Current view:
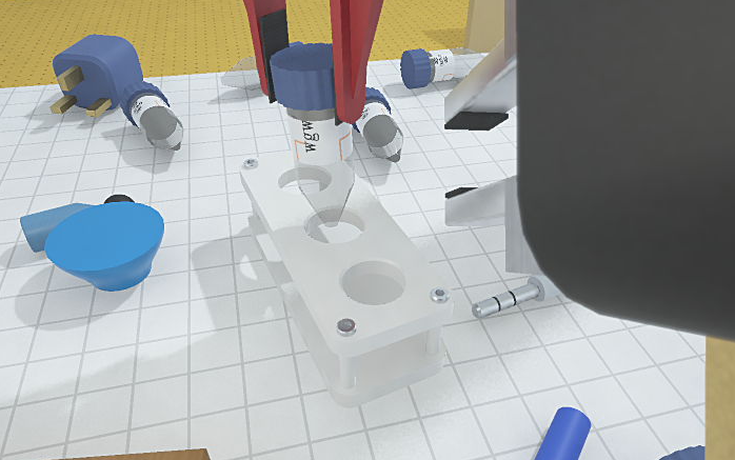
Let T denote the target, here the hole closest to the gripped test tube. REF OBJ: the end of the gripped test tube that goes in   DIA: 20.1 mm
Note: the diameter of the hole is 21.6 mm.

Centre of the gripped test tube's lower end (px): [331, 223]
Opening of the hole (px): [335, 223]
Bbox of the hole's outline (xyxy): [306, 207, 363, 242]
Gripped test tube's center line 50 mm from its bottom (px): [316, 92]
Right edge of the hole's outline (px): [363, 222]
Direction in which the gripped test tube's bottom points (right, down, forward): [0.03, 0.77, 0.64]
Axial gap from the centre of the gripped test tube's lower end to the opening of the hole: 1 mm
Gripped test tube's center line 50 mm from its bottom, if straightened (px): [325, 94]
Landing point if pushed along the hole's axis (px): [331, 226]
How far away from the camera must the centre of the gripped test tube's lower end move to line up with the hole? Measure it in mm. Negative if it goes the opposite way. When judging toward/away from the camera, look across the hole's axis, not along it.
2
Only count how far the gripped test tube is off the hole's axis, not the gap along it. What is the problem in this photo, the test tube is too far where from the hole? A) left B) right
A
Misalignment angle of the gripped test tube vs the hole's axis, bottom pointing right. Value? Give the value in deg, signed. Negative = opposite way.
3
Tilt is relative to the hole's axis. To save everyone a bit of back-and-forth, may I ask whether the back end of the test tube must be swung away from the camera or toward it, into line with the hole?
Toward
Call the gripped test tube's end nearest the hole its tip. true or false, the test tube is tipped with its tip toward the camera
true
